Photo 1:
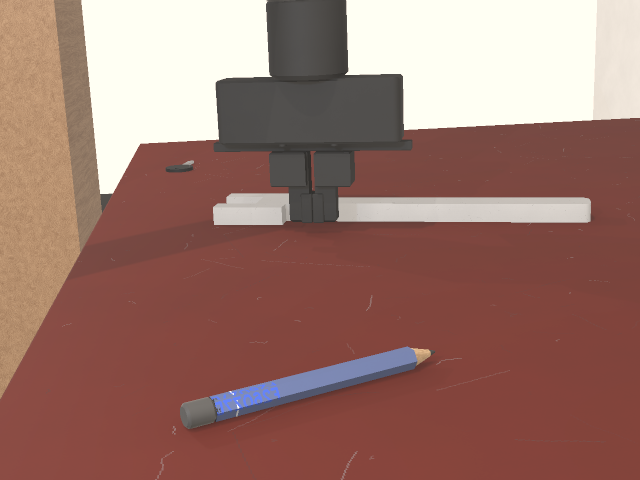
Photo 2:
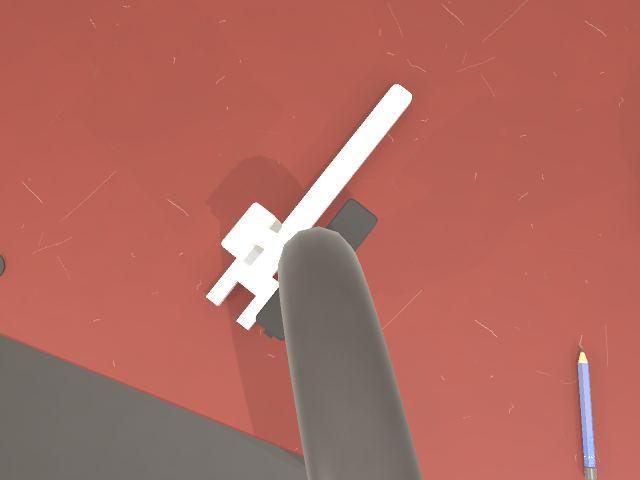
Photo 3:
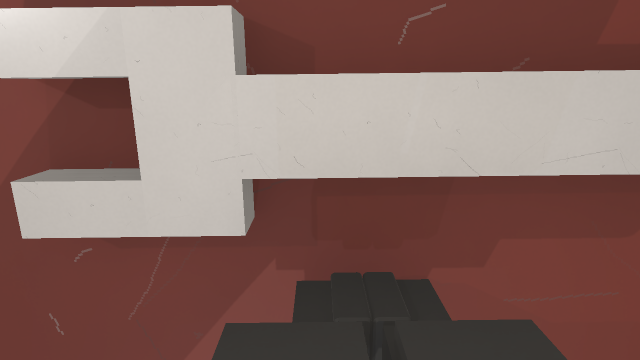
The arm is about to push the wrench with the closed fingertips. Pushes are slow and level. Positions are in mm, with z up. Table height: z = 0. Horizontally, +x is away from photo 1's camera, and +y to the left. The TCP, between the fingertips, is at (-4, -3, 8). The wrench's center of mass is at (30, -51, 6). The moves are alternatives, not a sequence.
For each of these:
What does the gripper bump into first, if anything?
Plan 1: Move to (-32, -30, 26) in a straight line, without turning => Nothing
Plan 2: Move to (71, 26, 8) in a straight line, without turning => The wrench
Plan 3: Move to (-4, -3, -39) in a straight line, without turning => The table
